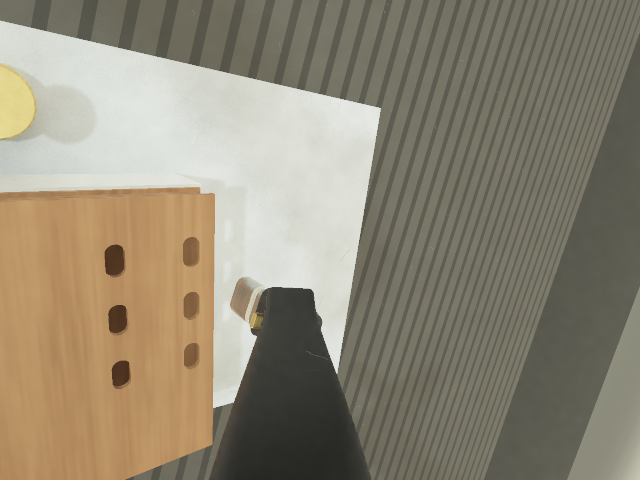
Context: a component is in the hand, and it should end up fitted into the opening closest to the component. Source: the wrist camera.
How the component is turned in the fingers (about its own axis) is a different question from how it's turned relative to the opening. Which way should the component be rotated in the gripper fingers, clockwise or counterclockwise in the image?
Counterclockwise
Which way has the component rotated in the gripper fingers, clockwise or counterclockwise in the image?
Clockwise
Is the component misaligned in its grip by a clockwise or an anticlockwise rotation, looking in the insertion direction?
Clockwise
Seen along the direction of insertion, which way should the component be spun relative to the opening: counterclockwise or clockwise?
It should be spun counterclockwise.
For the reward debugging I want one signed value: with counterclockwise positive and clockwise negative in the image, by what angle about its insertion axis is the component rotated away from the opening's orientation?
-18°
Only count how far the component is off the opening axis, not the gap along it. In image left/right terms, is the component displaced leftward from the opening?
Yes
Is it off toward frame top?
Yes
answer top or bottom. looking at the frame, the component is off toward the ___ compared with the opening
top
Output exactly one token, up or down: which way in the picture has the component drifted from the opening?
up
